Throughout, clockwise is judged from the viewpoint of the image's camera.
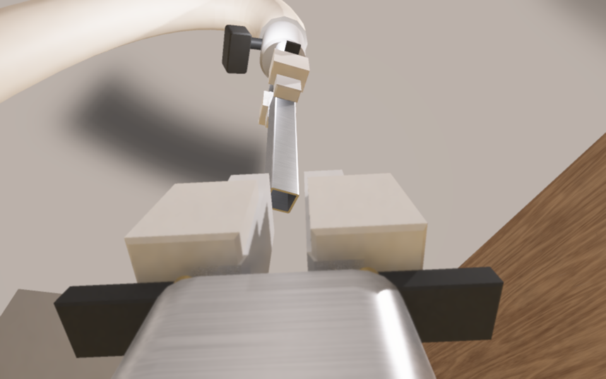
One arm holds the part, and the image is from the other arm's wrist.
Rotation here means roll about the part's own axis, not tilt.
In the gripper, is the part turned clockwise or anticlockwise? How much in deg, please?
Clockwise, 5°
